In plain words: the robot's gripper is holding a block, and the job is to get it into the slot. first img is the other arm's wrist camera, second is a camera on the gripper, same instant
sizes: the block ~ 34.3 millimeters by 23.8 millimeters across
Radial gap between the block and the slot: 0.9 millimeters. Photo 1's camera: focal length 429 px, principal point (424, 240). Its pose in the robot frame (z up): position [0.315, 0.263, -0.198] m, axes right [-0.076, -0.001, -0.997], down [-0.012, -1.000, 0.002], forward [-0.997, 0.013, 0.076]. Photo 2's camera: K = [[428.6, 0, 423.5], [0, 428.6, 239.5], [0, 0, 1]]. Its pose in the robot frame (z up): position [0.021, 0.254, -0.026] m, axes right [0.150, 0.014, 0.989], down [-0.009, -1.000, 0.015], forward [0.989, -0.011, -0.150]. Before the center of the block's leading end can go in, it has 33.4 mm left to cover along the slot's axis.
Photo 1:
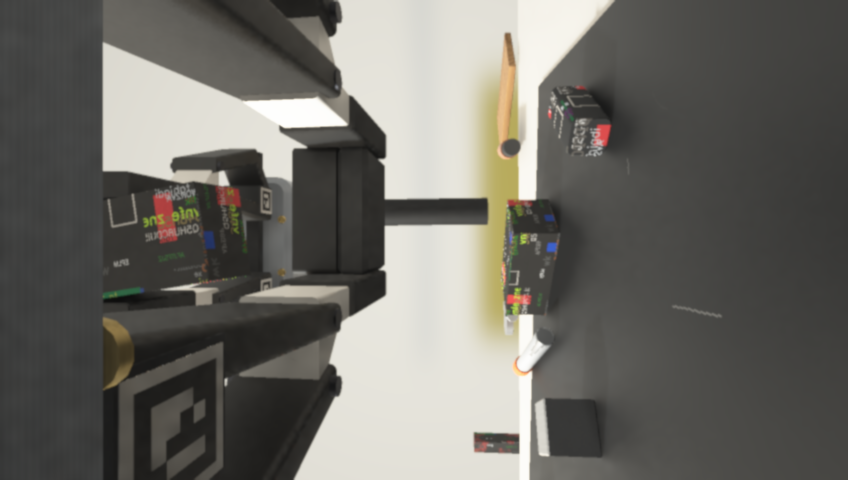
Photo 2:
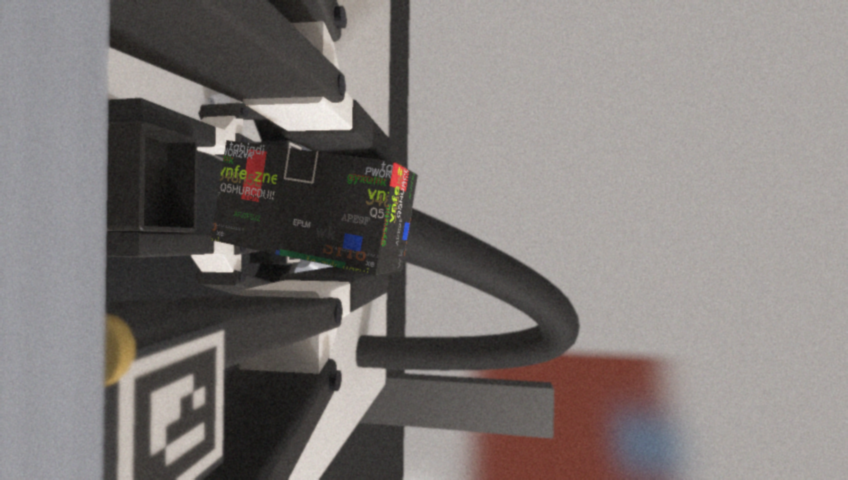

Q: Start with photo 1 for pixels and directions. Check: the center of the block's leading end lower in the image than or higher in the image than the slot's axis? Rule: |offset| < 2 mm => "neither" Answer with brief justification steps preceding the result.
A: Tip at (224, 231), slot at (308, 213)
Gap along the axis ≈ 33.4 mm
Pushed straight in, it lands at (314, 231)
Its miss has a component of 17.7 px toward the bottom of the picture
Scale that way ≈ 2.87 px/mm
Offset = 17.7 / 2.87 = 6.2 mm
Final answer: lower
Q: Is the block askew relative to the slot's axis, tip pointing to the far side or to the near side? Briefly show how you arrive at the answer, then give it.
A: Tip at (224, 231)
50 mm back along its center line: (112, 252)
If it were straight, that would be at (98, 231)
The difference has a component of 10.2 px to the far side
At about 2.22 px/mm, that's 10.2 / 2.22 = 4.6 mm
Its rear end leans asin(4.6 / 50) = 5° that way, so its tip points to the near side
Final answer: near side
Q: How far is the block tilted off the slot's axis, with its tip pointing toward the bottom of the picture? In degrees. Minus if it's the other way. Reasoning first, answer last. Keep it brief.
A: Tip at (224, 231)
50 mm back along its center line: (112, 252)
If it were straight, that would be at (98, 231)
The difference has a component of 21.2 px toward the bottom of the picture
At about 2.63 px/mm, that's 21.2 / 2.63 = 8.1 mm
Its rear end leans asin(8.1 / 50) = 9° that way, so its tip points toward the top of the picture
Final answer: -9
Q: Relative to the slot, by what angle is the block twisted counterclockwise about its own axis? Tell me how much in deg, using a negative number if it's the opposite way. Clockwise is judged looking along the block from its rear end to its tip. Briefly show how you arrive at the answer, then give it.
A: Across its tip, its midline runs from (218, 184) to (231, 278)
Matched to the slot, that would run from (218, 184) to (231, 278)
So it's rolled about 0°
Final answer: 0
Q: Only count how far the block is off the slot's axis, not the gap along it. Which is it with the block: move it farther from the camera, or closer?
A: Move it closer to the camera, 4.7 mm.
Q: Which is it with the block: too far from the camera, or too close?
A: Too far from the camera, 4.7 mm.
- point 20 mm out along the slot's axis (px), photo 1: (253, 213)
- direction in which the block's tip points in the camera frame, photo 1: [0.97, -0.16, -0.20]
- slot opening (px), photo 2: (171, 180)
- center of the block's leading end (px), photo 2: (241, 194)
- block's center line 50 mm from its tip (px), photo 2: (366, 215)
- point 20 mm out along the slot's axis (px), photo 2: (217, 180)
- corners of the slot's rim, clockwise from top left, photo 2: (145, 125), (195, 142), (194, 228), (143, 226)
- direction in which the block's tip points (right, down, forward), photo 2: [-0.95, -0.17, 0.27]
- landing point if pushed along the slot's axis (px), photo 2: (161, 194)
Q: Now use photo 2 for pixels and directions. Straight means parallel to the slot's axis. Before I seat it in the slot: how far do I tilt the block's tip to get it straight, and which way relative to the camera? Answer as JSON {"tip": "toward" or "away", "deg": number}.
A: {"tip": "toward", "deg": 7}
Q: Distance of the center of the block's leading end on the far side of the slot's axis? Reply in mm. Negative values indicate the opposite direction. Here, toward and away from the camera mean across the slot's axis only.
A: -5.7
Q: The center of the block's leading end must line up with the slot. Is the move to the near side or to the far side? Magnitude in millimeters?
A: far side, 5.7 mm
